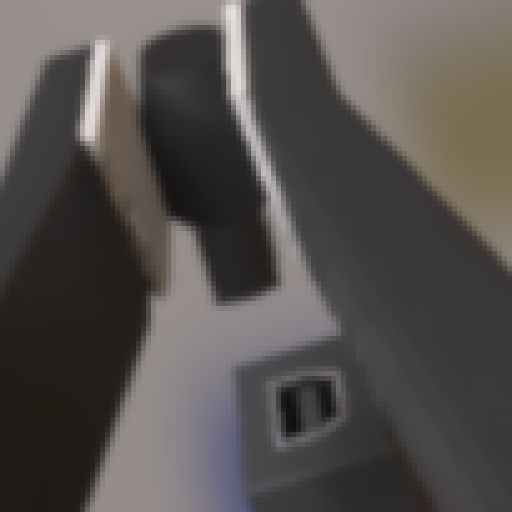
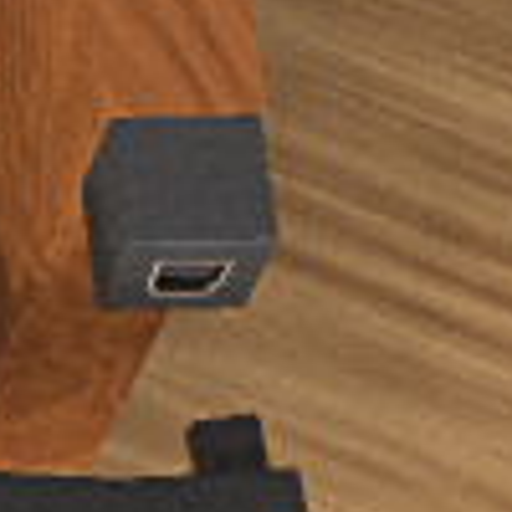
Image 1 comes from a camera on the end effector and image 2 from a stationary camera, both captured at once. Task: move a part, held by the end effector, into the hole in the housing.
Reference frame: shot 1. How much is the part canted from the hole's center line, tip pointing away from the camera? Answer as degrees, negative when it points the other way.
-4
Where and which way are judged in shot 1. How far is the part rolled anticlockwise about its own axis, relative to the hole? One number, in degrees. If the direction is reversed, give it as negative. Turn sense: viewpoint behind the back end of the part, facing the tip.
-1
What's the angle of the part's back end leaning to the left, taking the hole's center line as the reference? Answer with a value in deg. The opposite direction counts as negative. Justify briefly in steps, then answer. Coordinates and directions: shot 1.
Tip at (248, 278)
20 mm back along its center line: (203, 125)
If it were straight, that would be at (181, 143)
The difference has a component of 27.3 px to the right
At about 9.56 px/mm, that's 27.3 / 9.56 = 2.9 mm
Its back end leans asin(2.9 / 20) = 8° that way, so its tip points to the left
So: -8
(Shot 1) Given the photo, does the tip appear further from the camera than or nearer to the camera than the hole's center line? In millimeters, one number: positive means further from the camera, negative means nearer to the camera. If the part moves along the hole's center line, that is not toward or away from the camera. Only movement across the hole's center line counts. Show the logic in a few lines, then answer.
Shot 1: tip at (248, 278), hole at (307, 404)
Shot 2: tip at (217, 425), hole at (187, 277)
Let g be the gap along the axis, d the offset away from shot 1's camera, and s the offset to the right in shot 1
s ≈ 0.2 mm
In shot 1 it looks 14.3 mm out along the axis: 0.68 g + 0.73 d = 14.3
In shot 2 it looks 0.8 mm across the axis (right is positive): 1.0 d - 0.04 s = 0.8
Solving: g = 20.2 mm, d = 0.8 mm
So: 0.8
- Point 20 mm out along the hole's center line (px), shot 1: (248, 284)
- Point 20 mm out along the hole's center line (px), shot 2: (209, 425)
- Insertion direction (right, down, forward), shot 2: [-0.04, -0.91, 0.42]
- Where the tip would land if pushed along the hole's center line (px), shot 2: (194, 277)
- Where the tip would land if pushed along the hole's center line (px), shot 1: (306, 398)
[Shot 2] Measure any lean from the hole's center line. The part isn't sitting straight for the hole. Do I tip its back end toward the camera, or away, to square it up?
Toward
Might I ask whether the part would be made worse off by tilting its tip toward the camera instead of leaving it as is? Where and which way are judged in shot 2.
Yes
